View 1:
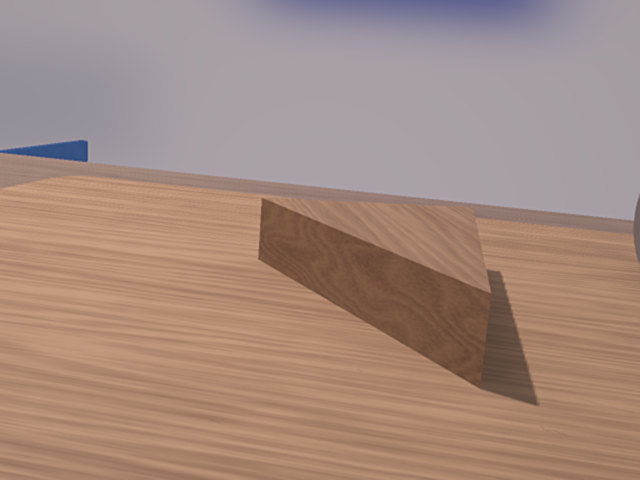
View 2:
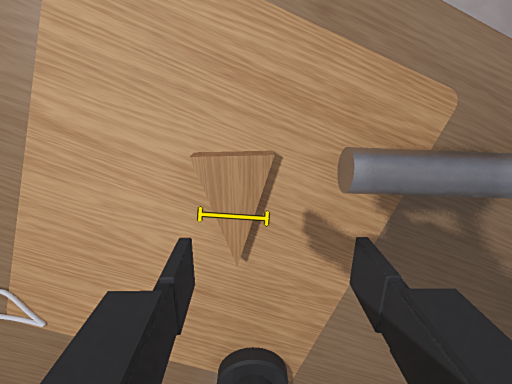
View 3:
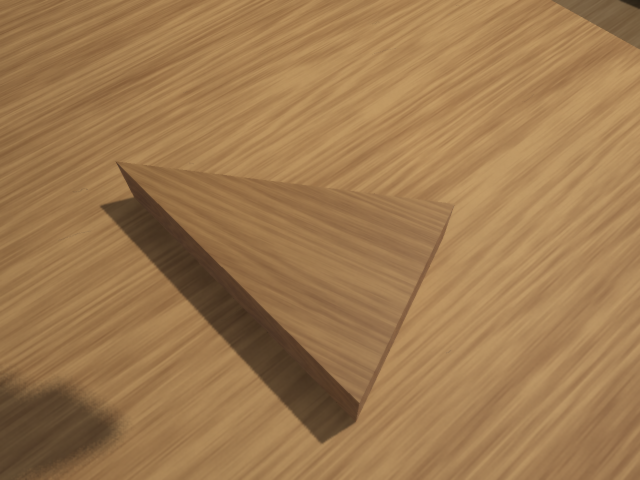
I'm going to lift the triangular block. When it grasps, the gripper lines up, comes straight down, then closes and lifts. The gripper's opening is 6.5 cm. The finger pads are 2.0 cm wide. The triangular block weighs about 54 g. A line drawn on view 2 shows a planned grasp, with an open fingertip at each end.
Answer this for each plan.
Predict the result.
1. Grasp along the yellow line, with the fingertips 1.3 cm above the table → It's held firmly, and lifts cleanly.
